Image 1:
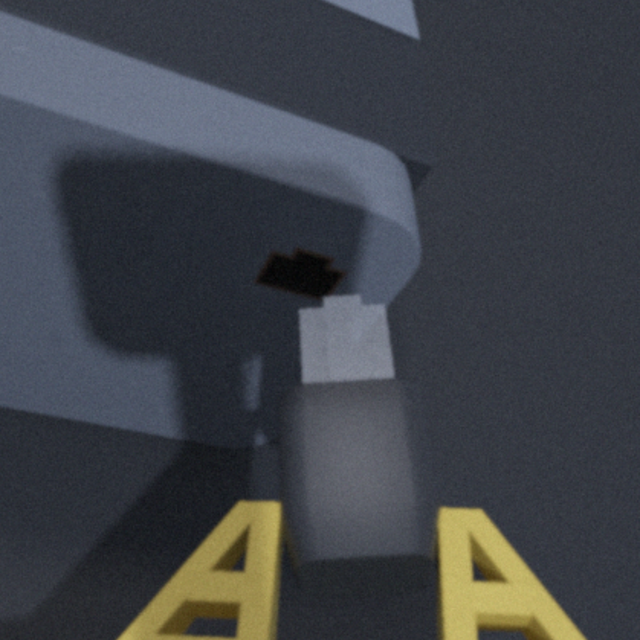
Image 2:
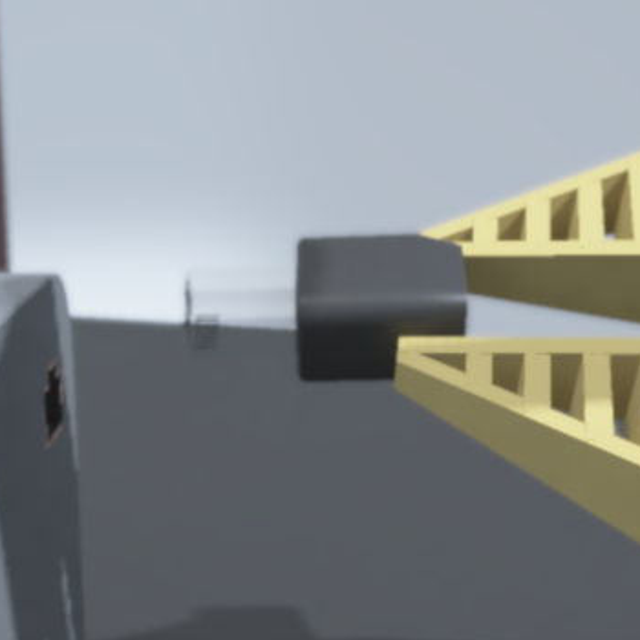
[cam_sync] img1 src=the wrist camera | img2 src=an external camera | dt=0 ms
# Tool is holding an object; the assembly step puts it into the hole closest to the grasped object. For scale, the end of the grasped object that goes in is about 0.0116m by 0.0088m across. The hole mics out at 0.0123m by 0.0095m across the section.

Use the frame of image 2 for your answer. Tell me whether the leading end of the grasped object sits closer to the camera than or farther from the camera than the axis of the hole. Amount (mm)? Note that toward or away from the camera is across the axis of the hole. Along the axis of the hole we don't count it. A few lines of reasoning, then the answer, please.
Image 2: tip at [188, 312], hole at [53, 408]
Image 1: tip at [342, 321], hole at [300, 277]
Let g be the gap along the axis, d the offset away from image 2's camera, and s the offset downward in image 2
s ≈ -13.3 mm
In image 2 it looks 18.4 mm out along the axis: 0.98 g + 0.18 d + 0.01 s = 18.4
In image 1 it looks 5.7 mm across the axis (right is positive): 0.79 d - 0.61 s = 5.7
Solving: g = 19.5 mm, d = -3.1 mm
Final answer: Closer, 3.1 mm
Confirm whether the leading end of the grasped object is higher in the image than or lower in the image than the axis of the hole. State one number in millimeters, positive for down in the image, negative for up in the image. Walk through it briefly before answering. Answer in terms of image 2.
Tip at [188, 312], hole at [53, 408]
Gap along the axis ≈ 19.4 mm
Pushed straight in, it lands at [48, 312]
Its miss has a component of 95.4 px up in the image
Scale that way ≈ 7.18 px/mm
Offset = 95.4 / 7.18 = 13.3 mm
Final answer: -13.3
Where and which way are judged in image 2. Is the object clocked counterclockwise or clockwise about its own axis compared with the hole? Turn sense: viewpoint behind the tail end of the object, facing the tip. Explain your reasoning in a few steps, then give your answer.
Across its tip, its midline runs from [185, 286] to [190, 338]
Matched to the hole, that would run from [186, 280] to [189, 344]
So it's rolled about 27° counterclockwise
Final answer: Counterclockwise
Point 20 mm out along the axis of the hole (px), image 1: [303, 375]
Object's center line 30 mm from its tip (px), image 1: [359, 518]
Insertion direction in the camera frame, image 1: [-0.03, -0.81, 0.59]
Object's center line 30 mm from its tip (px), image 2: [408, 306]
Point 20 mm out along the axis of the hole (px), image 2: [193, 409]
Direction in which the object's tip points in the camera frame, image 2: [-0.99, 0.01, 0.11]
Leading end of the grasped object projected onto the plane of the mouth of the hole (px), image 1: [334, 222]
